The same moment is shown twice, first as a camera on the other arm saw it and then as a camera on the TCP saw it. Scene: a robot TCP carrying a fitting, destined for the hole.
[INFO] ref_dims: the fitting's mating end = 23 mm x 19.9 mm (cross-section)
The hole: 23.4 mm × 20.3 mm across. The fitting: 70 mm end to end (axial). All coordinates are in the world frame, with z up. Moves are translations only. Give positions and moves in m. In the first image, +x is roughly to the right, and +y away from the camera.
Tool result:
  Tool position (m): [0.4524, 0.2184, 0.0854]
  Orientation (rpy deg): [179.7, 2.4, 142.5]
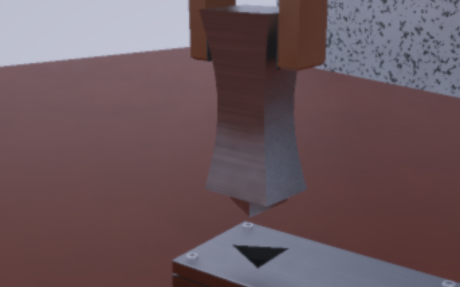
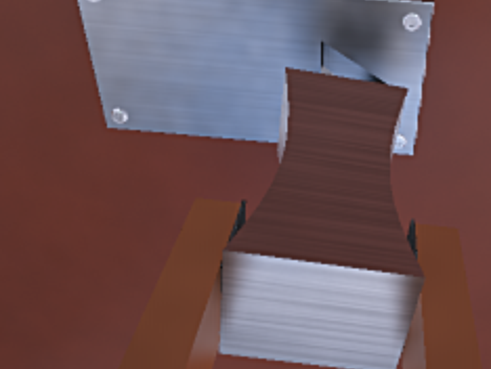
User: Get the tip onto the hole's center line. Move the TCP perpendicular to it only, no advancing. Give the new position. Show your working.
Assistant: Now at [0.4524, 0.2184, 0.0854]
Move by [0.0024, 0.0007, 0.0000]
x: 0.4524 + 0.0024 = 0.4548
y: 0.2184 + 0.0007 = 0.2191
z: 0.0854 + 0.0000 = 0.0854
Answer: [0.4548, 0.2191, 0.0854]

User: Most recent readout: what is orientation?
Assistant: [179.7, 2.4, 142.5]
